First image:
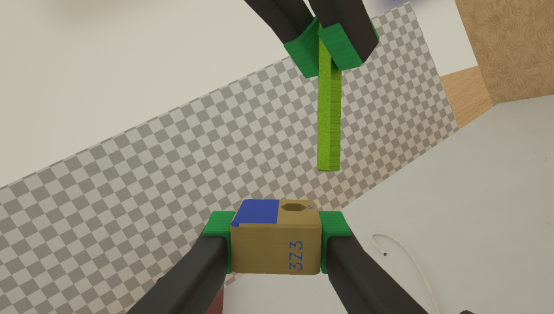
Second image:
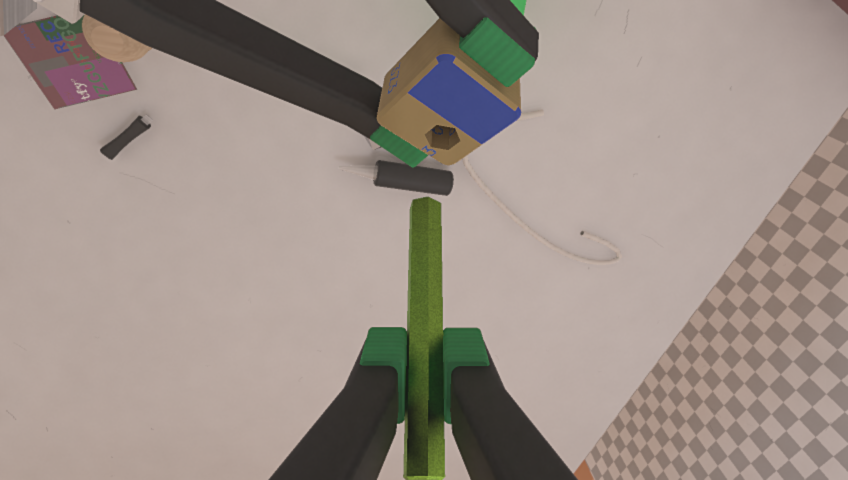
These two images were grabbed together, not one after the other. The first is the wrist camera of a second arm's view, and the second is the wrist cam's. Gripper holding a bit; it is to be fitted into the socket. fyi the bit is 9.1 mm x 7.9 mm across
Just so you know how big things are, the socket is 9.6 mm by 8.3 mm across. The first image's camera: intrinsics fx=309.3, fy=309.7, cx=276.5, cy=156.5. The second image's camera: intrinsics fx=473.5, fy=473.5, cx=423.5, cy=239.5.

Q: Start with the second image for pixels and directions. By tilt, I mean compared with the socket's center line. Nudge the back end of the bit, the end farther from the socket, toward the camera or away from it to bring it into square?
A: Toward the camera
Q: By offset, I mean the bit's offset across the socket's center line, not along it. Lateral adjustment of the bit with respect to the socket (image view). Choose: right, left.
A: Right
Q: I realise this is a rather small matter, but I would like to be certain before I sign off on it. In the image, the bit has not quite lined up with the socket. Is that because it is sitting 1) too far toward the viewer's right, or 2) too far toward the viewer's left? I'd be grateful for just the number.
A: 2
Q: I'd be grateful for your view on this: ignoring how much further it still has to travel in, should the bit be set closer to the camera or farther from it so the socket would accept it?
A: closer
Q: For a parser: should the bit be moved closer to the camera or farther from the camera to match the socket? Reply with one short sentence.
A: It should be moved closer to the camera.
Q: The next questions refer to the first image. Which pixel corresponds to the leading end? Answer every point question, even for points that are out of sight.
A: (328, 170)
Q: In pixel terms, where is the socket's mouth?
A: (293, 207)
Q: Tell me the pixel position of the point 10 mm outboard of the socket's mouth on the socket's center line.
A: (294, 179)
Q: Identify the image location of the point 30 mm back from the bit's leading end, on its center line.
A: (329, 86)
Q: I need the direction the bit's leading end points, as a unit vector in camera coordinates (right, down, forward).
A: [0.00, 1.00, 0.07]
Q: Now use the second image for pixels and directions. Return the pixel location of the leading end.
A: (425, 204)
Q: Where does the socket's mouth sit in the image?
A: (442, 137)
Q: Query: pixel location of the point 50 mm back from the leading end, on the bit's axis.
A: (424, 393)
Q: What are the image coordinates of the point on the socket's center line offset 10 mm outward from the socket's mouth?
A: (440, 166)
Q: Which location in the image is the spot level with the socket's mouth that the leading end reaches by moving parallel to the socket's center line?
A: (428, 169)
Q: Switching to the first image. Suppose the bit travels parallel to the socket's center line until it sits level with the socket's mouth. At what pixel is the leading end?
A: (327, 202)
